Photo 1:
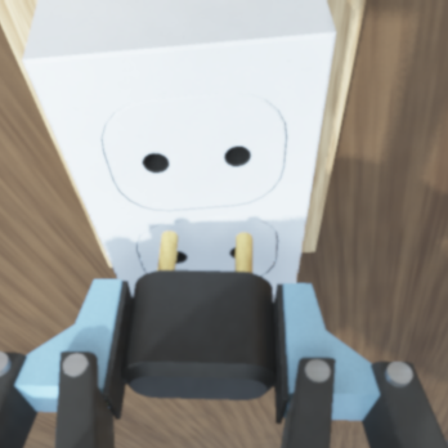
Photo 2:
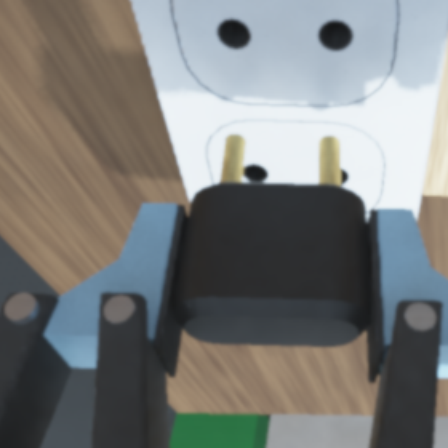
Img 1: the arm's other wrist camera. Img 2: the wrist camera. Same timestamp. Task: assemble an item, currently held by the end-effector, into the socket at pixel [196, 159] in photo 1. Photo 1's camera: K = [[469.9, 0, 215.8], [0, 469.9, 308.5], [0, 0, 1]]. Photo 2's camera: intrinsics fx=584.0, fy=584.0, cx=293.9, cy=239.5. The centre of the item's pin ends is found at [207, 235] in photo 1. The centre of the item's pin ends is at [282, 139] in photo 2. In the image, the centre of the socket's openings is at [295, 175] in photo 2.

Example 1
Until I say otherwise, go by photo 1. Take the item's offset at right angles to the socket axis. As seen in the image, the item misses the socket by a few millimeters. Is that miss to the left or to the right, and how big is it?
To the right, 1.7 mm
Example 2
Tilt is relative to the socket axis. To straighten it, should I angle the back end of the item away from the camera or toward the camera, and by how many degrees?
Away from the camera, 4 degrees
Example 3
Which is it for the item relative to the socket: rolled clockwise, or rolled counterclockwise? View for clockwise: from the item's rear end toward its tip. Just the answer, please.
Clockwise
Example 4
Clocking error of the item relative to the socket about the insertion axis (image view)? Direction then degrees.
CW 3 deg
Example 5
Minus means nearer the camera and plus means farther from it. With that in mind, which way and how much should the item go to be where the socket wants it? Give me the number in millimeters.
-18.1 mm
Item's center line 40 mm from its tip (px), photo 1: [198, 378]
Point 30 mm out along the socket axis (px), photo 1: [200, 265]
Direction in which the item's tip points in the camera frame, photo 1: [0.03, -0.83, 0.56]
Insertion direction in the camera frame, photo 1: [-0.05, -0.86, 0.50]
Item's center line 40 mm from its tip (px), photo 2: [272, 318]
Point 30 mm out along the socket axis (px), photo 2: [278, 280]
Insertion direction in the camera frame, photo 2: [0.11, -0.79, 0.61]
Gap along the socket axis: 7.9 mm
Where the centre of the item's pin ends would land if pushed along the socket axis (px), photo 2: [287, 114]
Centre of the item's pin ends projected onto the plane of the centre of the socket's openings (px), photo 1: [205, 212]
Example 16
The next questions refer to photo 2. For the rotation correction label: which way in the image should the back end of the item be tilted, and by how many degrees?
Left, 5°
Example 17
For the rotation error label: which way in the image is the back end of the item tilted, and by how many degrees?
Right, 5°
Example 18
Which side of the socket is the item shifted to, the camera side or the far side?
The camera side, 17.7 mm.
